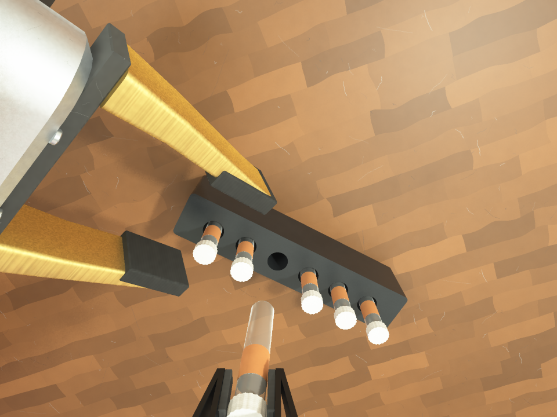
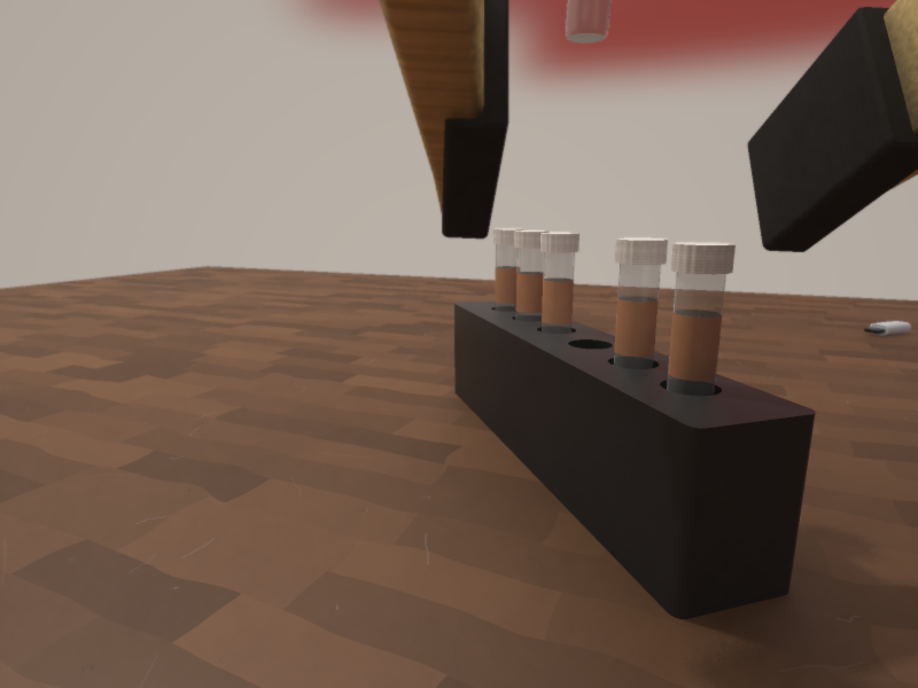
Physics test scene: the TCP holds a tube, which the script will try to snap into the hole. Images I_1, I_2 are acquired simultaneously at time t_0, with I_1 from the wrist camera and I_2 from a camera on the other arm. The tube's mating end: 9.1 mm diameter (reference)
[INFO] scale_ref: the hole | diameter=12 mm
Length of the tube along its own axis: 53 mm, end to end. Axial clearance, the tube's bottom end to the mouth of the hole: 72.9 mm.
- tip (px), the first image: [262, 309]
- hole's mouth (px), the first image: [277, 261]
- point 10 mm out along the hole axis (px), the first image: [277, 269]
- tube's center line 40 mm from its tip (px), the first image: [251, 387]
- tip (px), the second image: [586, 38]
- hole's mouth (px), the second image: [590, 344]
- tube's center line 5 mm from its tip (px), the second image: [588, 12]
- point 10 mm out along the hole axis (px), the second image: [591, 308]
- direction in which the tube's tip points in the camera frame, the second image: [-0.03, 0.97, 0.26]
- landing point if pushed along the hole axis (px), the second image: [572, 359]
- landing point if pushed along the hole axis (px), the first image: [267, 234]
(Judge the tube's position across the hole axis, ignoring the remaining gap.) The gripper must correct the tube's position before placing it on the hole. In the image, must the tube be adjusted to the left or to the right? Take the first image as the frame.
To the right
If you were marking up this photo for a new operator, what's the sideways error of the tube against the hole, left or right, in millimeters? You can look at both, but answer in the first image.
Left, 6.3 mm
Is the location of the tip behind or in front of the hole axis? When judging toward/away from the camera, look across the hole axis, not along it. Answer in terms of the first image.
in front
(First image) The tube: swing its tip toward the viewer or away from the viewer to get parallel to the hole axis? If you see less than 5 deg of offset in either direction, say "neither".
neither
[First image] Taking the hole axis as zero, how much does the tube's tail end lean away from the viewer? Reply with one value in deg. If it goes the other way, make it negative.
0
